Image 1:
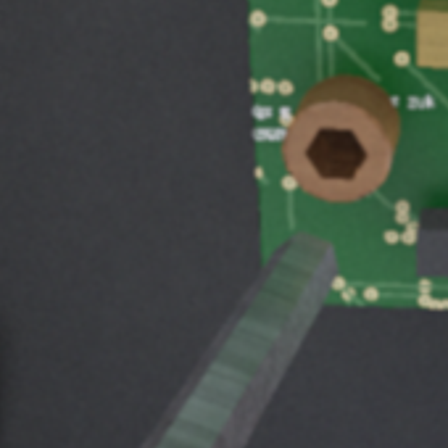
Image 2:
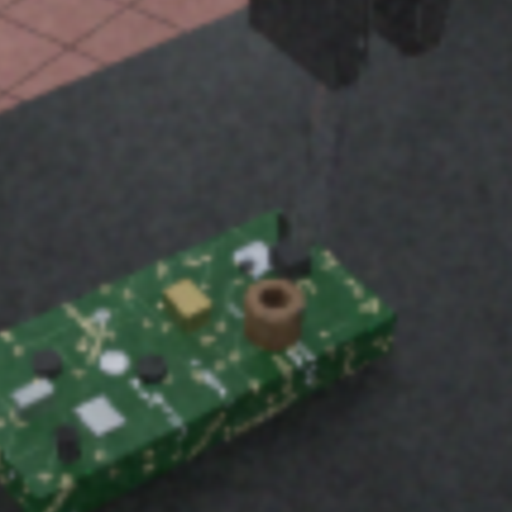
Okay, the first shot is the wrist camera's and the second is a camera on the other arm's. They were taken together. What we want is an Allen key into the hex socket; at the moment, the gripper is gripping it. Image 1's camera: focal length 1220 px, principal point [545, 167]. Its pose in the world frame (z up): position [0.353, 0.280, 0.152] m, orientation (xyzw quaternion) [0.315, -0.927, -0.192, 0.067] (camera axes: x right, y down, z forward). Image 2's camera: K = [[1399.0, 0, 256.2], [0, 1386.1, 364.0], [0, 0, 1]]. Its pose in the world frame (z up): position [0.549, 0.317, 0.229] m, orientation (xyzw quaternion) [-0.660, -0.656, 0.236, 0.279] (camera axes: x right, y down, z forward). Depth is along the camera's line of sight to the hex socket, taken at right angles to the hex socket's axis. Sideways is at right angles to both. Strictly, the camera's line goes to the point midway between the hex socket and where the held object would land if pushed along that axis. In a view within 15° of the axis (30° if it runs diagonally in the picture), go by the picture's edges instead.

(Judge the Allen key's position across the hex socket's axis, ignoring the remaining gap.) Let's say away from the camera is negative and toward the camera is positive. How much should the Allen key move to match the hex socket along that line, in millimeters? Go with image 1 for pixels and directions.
+5.8 mm
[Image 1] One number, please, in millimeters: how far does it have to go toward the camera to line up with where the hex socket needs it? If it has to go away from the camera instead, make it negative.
+5.8 mm
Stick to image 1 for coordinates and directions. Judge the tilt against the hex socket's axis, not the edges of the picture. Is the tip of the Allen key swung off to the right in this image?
Yes.
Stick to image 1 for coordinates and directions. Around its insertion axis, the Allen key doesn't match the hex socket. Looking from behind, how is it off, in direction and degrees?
Clockwise by 18°
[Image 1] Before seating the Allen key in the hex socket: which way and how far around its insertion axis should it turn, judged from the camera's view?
counterclockwise 18°
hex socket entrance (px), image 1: [336, 154]
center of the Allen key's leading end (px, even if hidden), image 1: [308, 259]
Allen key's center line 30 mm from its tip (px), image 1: [209, 421]
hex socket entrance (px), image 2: [275, 298]
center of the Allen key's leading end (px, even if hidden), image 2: [305, 238]
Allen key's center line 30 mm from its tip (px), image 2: [327, 130]
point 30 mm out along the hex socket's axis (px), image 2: [285, 189]
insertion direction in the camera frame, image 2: [-0.05, 0.68, 0.73]
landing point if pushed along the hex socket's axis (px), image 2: [299, 289]
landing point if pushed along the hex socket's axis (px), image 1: [330, 200]
